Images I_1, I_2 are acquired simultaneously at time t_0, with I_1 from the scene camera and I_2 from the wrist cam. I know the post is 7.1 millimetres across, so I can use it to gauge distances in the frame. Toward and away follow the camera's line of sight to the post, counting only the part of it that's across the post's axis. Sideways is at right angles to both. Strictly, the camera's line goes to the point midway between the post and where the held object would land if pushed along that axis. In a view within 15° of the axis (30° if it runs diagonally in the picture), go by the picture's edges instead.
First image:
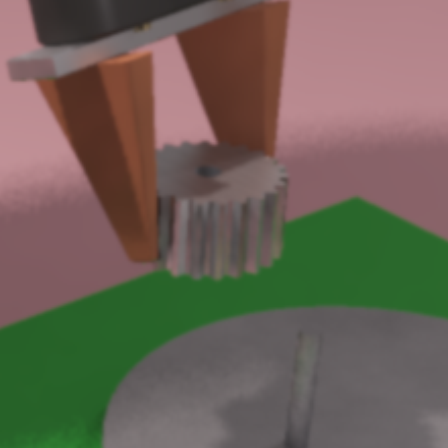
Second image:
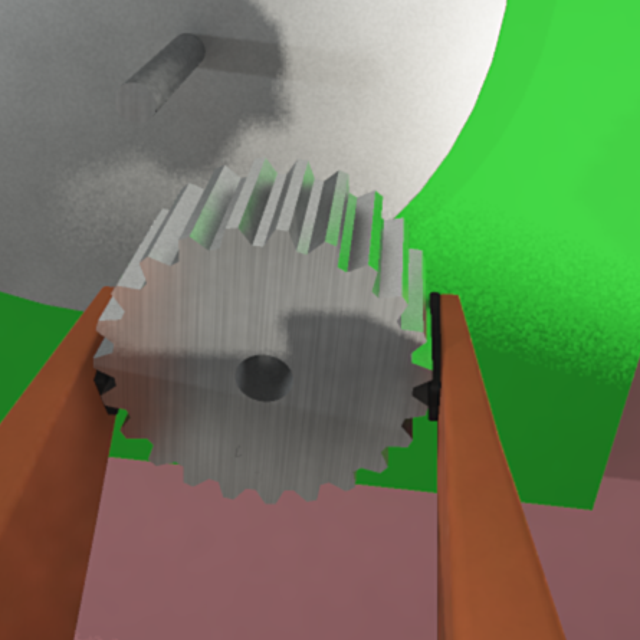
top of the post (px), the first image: (311, 329)
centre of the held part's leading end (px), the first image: (203, 243)
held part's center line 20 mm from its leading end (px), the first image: (207, 178)
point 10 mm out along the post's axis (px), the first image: (315, 299)
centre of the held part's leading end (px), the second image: (286, 291)
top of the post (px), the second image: (135, 102)
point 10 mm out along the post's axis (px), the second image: (117, 120)
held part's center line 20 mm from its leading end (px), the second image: (266, 369)
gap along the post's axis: 31 mm
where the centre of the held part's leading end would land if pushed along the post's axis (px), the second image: (307, 212)
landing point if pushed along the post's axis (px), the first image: (194, 338)

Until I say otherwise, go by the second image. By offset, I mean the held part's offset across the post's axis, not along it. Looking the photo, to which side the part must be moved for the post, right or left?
Left

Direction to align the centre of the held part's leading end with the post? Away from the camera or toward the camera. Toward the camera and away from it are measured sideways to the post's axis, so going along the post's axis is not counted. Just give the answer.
toward

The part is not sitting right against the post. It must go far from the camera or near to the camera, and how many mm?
Near to the camera, by 2 mm.

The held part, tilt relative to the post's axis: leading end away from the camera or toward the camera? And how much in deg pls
toward, 2 degrees

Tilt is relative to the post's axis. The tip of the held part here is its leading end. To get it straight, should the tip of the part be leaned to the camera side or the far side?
Lean it 2° to the far side.

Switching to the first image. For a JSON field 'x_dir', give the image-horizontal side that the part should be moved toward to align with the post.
right

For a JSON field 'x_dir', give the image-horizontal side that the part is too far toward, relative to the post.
left

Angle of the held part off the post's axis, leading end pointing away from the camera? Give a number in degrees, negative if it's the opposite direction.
-1

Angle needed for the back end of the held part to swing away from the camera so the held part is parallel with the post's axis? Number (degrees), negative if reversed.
-1
